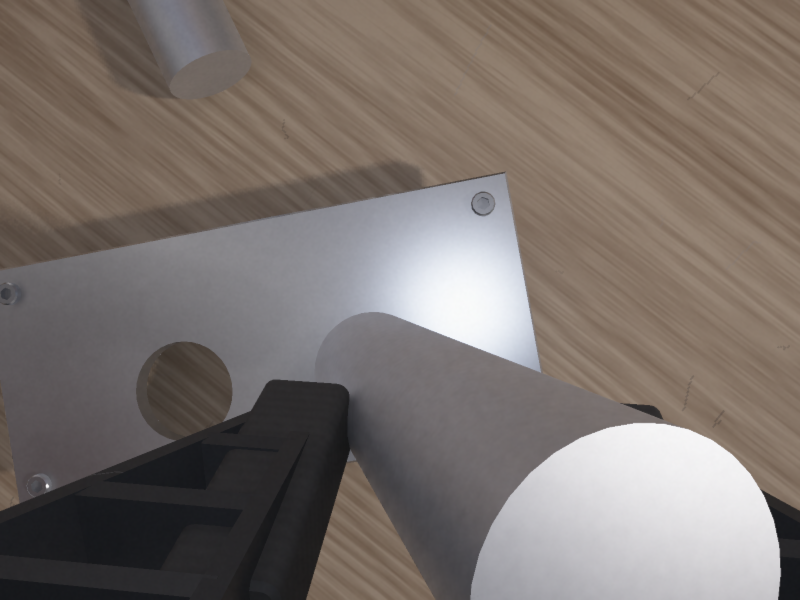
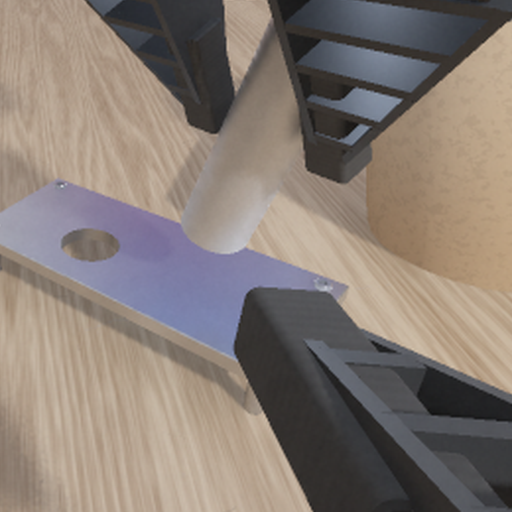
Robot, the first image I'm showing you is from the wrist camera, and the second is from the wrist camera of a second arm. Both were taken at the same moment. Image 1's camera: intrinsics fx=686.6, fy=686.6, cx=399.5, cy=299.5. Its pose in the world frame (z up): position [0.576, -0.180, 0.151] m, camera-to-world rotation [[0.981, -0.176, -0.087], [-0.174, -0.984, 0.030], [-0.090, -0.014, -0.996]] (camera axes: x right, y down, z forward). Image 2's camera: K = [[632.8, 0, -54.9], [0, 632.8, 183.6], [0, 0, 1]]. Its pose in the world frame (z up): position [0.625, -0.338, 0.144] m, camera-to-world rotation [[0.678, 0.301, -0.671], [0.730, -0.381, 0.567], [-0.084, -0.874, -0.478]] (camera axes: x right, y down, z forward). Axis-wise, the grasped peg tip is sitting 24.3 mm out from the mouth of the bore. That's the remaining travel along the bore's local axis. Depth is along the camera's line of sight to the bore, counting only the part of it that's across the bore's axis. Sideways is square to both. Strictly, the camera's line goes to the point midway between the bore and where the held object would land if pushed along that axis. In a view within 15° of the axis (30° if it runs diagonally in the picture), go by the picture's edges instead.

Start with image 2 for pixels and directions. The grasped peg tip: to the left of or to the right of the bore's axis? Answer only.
right
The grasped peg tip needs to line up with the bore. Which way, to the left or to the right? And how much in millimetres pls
left, 36.0 mm
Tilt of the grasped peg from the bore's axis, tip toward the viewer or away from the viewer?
away
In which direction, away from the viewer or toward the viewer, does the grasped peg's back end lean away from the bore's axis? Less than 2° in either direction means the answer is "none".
toward
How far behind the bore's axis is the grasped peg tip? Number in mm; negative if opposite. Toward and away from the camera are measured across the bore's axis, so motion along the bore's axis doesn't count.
-20.8
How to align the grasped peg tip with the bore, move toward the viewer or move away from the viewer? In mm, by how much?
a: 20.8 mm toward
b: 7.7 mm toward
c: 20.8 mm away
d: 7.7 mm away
c
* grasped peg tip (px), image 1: (372,369)
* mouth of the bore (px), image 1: (183,391)
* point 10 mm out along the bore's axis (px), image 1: (162,397)
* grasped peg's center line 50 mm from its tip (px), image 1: (479,461)
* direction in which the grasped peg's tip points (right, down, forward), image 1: [-0.23, -0.06, 0.97]
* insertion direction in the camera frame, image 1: [0.09, 0.01, 1.00]
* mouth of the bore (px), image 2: (89,244)
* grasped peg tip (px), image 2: (214,227)
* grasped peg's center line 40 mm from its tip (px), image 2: (271,117)
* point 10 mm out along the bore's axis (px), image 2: (90,219)
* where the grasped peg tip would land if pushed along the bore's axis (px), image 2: (204,296)
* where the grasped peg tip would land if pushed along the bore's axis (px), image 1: (389,358)
